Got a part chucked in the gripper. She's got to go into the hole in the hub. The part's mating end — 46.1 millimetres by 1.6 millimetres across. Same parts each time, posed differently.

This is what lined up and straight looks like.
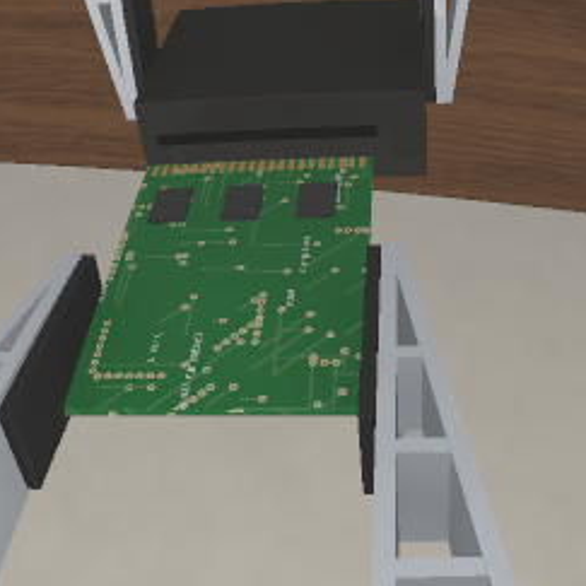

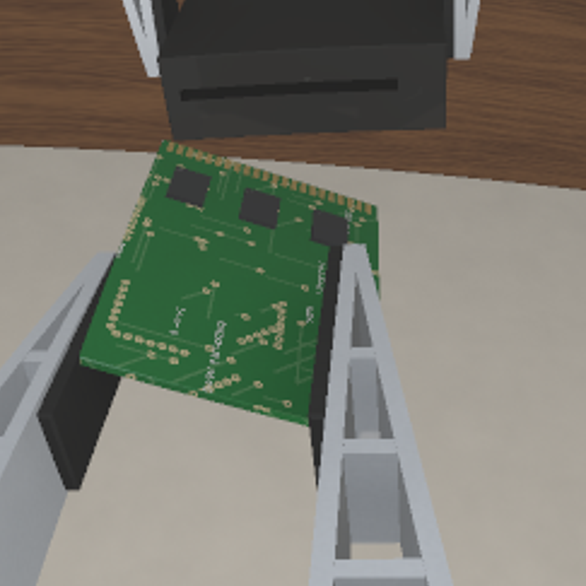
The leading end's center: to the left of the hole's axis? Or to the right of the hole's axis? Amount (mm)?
0 mm
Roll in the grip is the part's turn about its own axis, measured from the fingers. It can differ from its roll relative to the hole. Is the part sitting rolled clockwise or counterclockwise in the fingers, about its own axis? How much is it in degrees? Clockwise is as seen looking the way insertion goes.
23.5° clockwise
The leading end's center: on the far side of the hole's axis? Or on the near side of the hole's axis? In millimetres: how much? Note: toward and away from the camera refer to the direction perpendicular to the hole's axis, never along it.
10 mm to the far side
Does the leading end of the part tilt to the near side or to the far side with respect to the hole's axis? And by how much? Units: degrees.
4.9° to the far side
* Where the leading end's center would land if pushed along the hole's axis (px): (279, 126)
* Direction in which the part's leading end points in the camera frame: [-0.03, -0.64, 0.77]

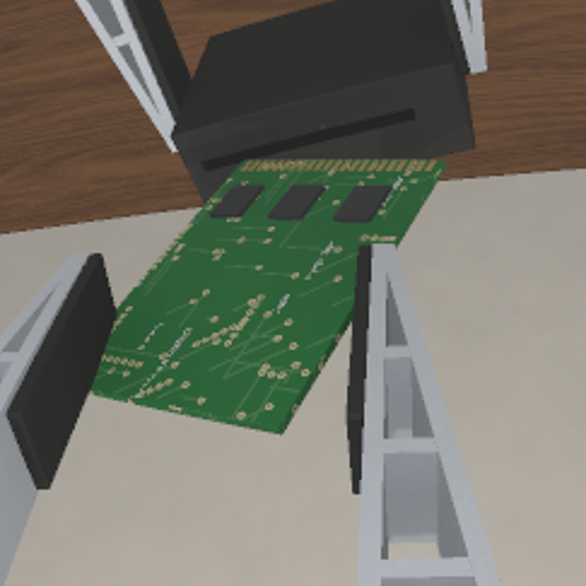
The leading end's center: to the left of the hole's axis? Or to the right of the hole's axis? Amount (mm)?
7 mm right
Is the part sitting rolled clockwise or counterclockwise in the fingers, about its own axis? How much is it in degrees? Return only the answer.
14.6° counterclockwise
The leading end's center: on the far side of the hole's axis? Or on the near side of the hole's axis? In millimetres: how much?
4 mm to the near side
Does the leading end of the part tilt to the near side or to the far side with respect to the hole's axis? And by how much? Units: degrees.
6.7° to the near side
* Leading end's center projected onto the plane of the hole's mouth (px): (341, 129)
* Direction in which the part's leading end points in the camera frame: [0.39, -0.68, 0.62]

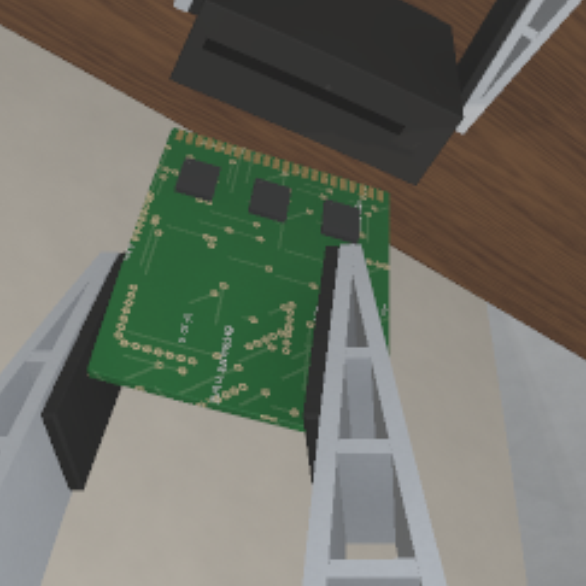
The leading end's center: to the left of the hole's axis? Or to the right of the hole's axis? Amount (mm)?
2 mm left
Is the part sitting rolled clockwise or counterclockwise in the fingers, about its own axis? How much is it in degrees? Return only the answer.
23.0° clockwise
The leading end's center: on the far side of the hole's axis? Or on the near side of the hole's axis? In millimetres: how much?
7 mm to the far side
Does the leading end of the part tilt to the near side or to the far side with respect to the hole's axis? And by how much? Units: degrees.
0.0°
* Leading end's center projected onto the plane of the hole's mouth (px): (290, 113)
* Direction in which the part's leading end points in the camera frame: [0.00, -0.70, 0.71]
